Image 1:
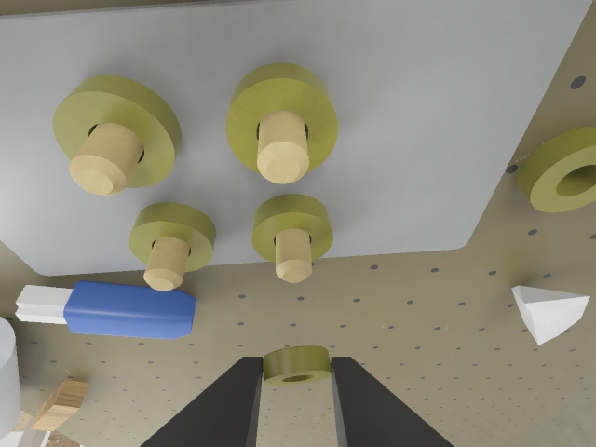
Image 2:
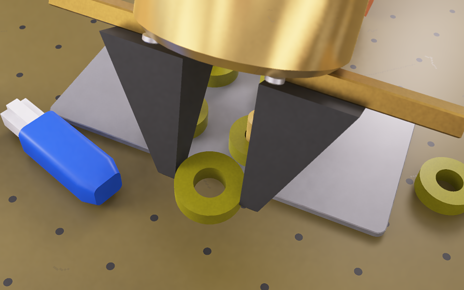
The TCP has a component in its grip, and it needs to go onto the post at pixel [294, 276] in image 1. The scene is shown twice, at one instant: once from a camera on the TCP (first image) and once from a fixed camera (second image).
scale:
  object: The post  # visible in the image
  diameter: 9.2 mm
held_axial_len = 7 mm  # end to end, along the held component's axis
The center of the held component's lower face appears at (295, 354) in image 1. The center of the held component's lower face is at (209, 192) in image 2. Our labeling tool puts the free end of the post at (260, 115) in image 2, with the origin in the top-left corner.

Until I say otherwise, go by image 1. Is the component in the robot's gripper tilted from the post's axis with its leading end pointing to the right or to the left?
left
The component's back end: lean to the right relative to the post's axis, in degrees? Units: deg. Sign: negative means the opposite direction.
4
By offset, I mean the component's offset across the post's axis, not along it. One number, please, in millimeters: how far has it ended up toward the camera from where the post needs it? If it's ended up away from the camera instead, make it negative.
-41.3 mm
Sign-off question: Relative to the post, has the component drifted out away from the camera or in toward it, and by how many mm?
Out away from the camera, 41.3 mm
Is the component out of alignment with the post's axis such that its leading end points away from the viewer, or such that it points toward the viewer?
toward
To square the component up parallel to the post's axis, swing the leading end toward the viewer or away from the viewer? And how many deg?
away, 9 degrees
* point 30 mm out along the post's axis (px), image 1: (300, 414)
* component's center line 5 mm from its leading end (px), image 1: (297, 371)
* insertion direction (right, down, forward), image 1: [-0.04, -0.72, 0.69]
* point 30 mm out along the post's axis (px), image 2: (268, 52)
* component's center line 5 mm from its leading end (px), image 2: (209, 185)
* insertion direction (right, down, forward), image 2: [-0.05, 0.64, 0.77]
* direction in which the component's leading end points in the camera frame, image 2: [-0.05, 0.50, 0.86]
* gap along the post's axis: 3.3 mm
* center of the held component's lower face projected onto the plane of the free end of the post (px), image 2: (209, 198)
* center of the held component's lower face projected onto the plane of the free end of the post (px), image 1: (295, 345)
